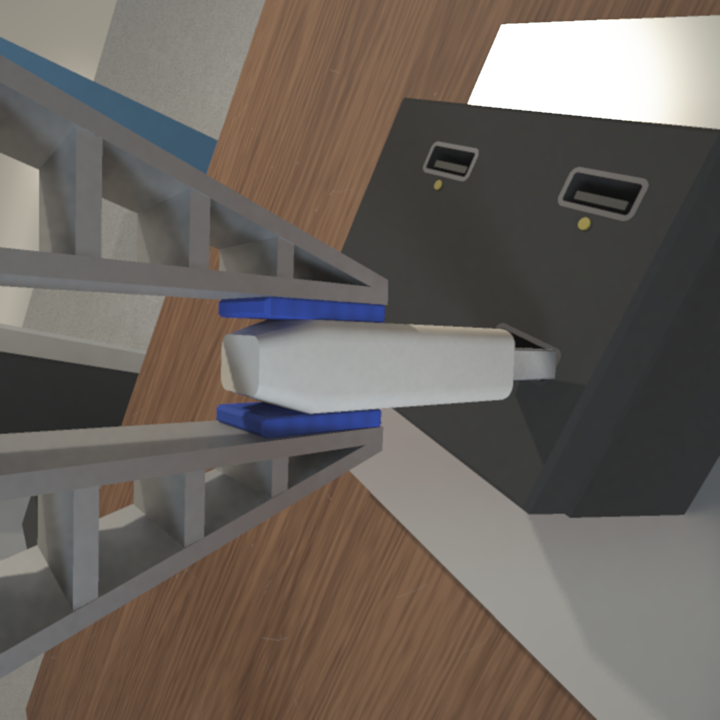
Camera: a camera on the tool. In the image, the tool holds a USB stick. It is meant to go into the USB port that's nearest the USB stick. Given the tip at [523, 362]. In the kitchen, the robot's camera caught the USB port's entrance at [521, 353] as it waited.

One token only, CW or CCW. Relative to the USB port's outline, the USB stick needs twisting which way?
CW
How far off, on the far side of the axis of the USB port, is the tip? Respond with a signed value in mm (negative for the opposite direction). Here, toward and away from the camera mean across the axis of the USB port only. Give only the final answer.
-3.6
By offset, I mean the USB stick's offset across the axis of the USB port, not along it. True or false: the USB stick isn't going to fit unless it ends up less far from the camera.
False
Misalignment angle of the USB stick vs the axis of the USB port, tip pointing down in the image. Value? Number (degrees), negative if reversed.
-11
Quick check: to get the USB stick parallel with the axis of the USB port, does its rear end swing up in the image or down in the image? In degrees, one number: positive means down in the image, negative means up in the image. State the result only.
-11
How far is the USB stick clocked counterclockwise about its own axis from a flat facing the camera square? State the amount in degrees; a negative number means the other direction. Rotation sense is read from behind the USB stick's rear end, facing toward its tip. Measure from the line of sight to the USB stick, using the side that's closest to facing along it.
-4
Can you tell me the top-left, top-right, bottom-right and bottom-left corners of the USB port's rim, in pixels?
[500, 326], [557, 354], [543, 382], [488, 352]
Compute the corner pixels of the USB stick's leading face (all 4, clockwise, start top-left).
[494, 346], [557, 349], [555, 378], [493, 372]
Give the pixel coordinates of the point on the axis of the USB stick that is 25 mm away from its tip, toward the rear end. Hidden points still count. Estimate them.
[412, 362]
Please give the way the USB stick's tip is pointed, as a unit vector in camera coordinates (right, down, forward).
[0.78, 0.00, 0.62]
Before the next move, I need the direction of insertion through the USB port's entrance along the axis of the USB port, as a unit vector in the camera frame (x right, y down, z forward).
[0.73, 0.17, 0.66]
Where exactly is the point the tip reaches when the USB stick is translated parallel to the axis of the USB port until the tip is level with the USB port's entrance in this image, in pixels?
[536, 365]
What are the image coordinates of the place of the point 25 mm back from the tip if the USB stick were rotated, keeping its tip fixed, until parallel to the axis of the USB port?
[422, 330]
